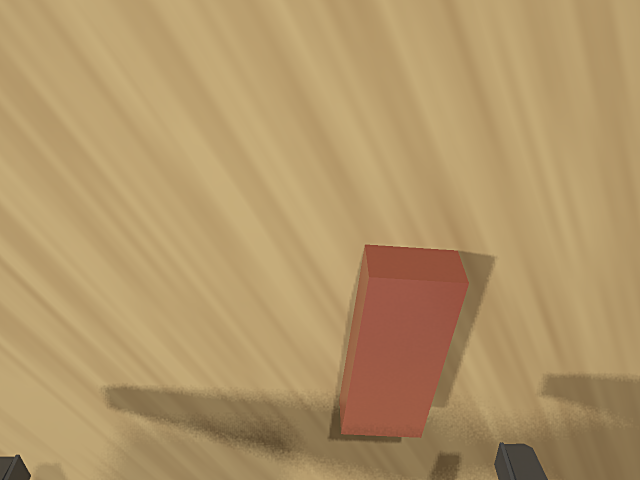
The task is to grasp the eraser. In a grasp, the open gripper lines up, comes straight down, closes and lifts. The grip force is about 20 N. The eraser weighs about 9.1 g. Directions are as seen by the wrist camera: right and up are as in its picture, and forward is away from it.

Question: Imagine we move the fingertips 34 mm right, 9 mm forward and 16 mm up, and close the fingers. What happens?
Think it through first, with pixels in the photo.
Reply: Open fingertips: (184, 384) and (627, 372)
Their height above the table: 7 mm
Way in: clear.
The fingers overlap it by 4 mm from their tips.
Width at the pads: 20 mm
Once gripped, the pads press on it head-on.
Weight: about 9.1 g
Center of mass: (395, 348), 9 mm horizontally from the middle of where it's gripped
The pads can hold that.
Answer: It's held firmly, and lifts cleanly.
